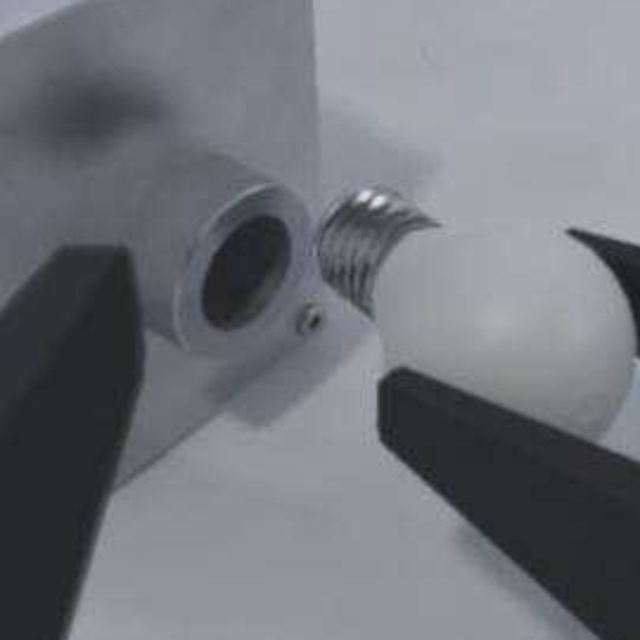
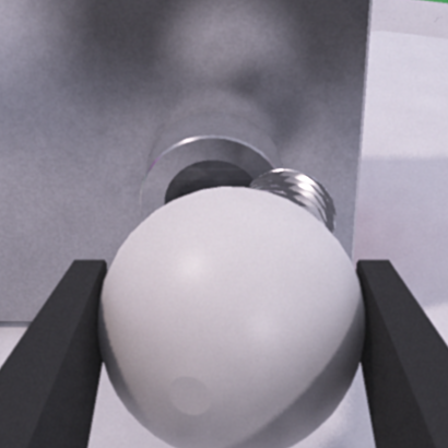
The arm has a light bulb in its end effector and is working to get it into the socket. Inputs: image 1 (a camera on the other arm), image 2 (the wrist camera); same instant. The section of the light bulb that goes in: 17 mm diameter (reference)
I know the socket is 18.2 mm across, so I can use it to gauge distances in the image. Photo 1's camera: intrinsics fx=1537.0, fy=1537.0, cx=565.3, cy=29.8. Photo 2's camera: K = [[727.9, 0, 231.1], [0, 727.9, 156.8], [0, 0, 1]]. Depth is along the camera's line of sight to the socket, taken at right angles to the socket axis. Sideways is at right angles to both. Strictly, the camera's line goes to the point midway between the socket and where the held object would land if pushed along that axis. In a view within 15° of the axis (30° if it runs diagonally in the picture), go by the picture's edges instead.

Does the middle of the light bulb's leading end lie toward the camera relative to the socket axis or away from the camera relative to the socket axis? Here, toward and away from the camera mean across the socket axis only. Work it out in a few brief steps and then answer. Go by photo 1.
Photo 1: leading end at [357, 235], socket at [247, 273]
Photo 2: leading end at [289, 212], socket at [213, 204]
Let g be the gap along the axis, d the offset away from photo 1's camera, and s the offset downward in photo 1
s ≈ -12.0 mm
In photo 1 it looks 11.4 mm out along the axis: 0.81 g + 0.59 d + 0.02 s = 11.4
In photo 2 it looks 13.1 mm across the axis (right is positive): 0.73 d - 0.69 s = 13.1
Solving: g = 9.6 mm, d = 6.6 mm
Answer: Away

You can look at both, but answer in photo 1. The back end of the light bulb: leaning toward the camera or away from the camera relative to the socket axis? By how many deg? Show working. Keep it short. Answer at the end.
If it were straight, the light bulb would be seen about 57° from end-on
It's seen about 42° from end-on
Its back end leans 57 - 42 = 15° toward the camera, so its leading end points away from the camera
Answer: Toward, 15°

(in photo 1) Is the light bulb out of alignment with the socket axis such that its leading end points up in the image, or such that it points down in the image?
Up
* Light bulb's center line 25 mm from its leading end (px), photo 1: [456, 308]
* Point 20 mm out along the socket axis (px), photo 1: [350, 327]
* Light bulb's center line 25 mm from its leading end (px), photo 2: [254, 276]
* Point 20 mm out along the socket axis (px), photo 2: [210, 261]
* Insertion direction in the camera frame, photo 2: [0.00, -0.40, 0.92]
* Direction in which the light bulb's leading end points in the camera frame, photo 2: [0.27, -0.29, 0.92]
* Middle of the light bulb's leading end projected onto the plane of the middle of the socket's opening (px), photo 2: [285, 188]
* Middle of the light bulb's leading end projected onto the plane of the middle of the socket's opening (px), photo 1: [310, 212]

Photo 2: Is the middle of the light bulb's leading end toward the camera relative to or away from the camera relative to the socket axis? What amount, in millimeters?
Toward, 2.6 mm

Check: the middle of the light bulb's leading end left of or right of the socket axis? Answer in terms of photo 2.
Right

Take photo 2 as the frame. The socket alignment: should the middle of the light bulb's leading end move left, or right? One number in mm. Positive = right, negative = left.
-13.5
